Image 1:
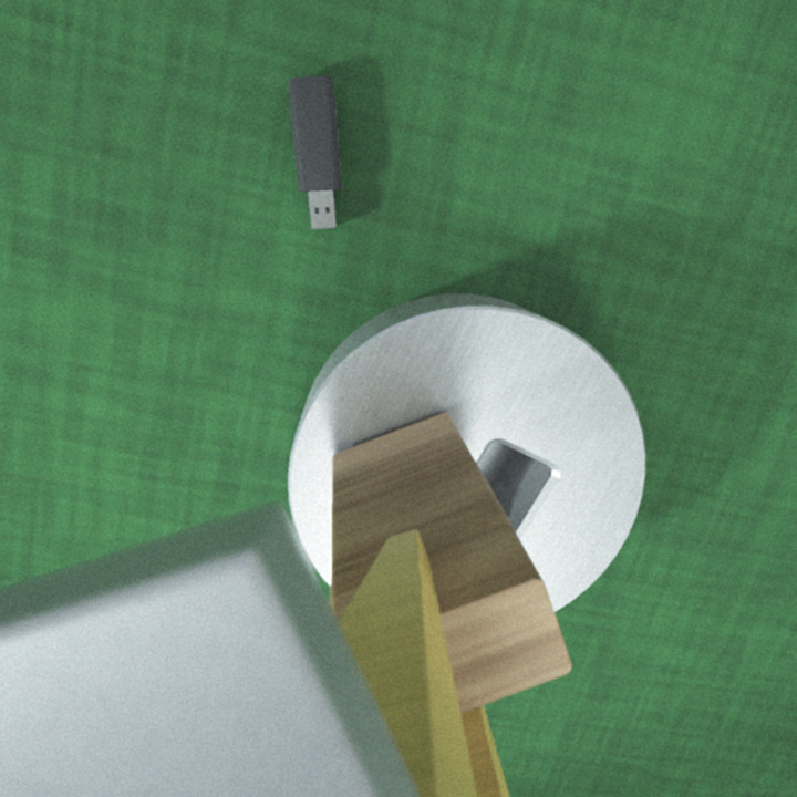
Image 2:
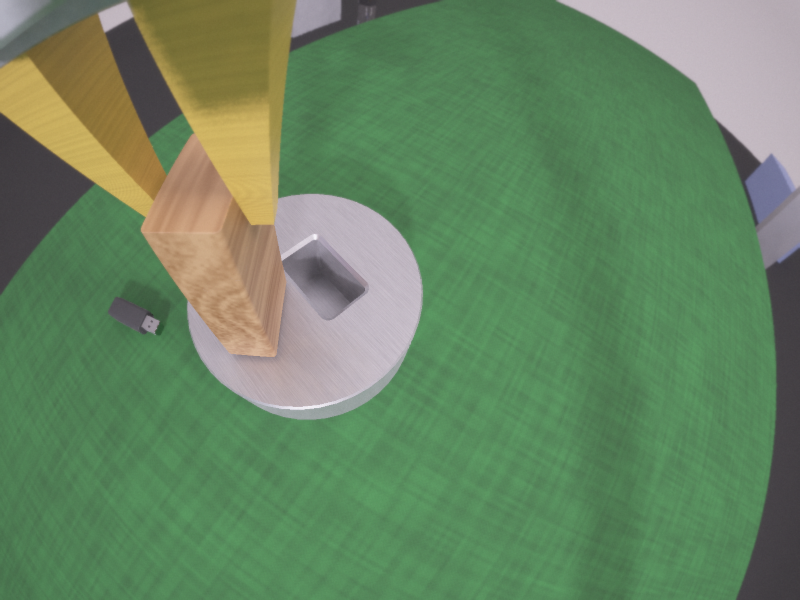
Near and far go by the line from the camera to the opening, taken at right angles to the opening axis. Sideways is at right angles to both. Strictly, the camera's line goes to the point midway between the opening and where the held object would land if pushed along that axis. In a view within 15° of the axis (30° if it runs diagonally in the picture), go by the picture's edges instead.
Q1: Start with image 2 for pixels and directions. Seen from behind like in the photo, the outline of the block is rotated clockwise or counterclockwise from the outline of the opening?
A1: clockwise
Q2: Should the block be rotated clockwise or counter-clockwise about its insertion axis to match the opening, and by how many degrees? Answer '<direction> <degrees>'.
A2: counter-clockwise 43
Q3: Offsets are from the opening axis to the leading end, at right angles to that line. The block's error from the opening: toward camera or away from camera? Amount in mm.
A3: Toward camera, 10 mm.
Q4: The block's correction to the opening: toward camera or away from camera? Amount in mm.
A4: Away from camera, 10 mm.
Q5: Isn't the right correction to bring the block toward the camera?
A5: No
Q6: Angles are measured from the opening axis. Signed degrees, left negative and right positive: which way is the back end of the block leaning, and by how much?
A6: +3°
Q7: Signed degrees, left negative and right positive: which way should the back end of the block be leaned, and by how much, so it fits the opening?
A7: -3°
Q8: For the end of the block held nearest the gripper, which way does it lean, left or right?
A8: right
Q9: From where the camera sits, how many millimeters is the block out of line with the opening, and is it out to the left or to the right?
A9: 35 mm, to the left
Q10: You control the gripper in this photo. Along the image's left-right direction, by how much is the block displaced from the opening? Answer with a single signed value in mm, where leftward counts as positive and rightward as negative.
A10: +35 mm
